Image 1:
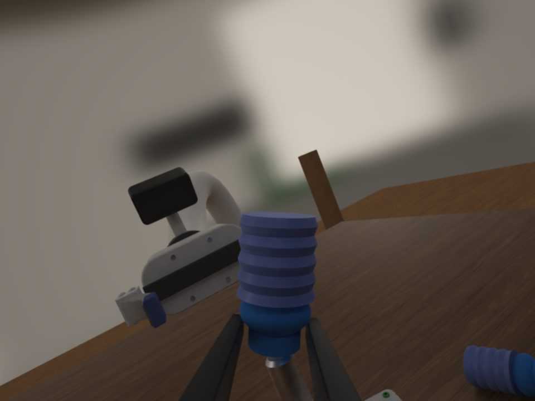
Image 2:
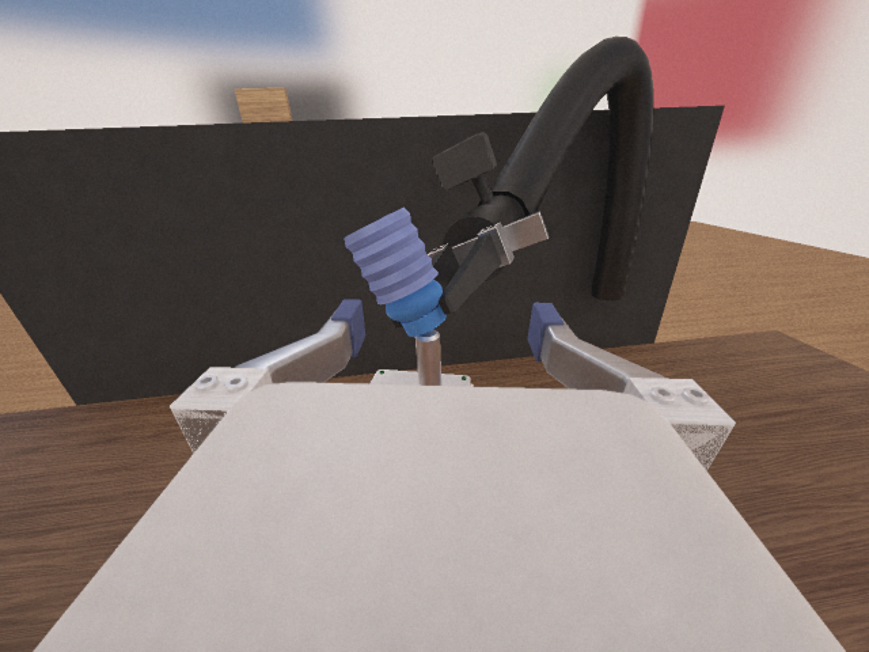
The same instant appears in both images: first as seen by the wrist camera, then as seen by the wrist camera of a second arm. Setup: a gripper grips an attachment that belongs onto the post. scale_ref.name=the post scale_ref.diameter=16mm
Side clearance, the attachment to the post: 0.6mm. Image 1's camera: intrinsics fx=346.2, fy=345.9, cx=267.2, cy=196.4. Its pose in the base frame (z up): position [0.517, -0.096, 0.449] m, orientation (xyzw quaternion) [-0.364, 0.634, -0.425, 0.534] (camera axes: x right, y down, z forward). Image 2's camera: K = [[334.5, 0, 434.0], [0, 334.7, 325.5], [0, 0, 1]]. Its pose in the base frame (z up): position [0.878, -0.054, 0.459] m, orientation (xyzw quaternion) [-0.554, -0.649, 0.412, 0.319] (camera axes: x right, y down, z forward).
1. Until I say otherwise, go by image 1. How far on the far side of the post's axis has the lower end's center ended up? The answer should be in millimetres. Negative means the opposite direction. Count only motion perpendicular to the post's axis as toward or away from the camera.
0
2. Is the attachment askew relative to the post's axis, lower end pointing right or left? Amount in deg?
left, 23.8°
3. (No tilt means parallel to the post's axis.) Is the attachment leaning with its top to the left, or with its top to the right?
Top to the right
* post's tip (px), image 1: [278, 354]
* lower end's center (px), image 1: [274, 344]
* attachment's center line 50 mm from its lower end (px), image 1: [277, 249]
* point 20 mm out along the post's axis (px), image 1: [264, 319]
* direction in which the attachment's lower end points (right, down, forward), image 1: [-0.04, 1.00, 0.03]
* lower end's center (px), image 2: [426, 324]
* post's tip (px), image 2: [427, 332]
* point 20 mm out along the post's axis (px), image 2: [425, 303]
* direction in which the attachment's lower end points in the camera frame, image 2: [0.43, 0.84, 0.32]
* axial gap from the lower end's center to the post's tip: 6 mm
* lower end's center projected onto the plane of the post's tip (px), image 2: [427, 332]
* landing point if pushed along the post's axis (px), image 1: [277, 354]
